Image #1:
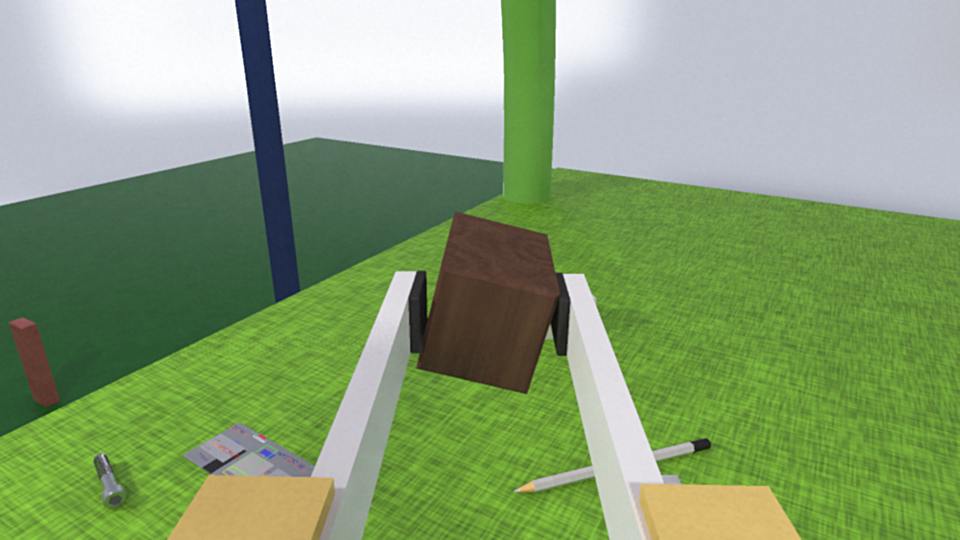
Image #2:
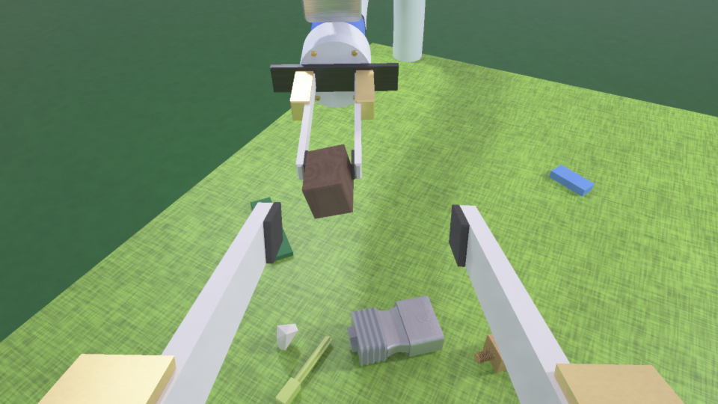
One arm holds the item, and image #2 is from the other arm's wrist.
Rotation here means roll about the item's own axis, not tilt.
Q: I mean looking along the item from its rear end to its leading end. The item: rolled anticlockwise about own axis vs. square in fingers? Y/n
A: no
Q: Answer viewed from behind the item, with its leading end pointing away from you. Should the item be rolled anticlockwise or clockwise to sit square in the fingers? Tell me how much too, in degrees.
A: anticlockwise, 14 degrees
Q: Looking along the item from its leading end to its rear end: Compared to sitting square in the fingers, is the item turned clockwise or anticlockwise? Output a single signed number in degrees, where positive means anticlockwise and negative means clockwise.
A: 14
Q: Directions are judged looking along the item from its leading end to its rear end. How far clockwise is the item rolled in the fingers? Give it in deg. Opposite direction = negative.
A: -14
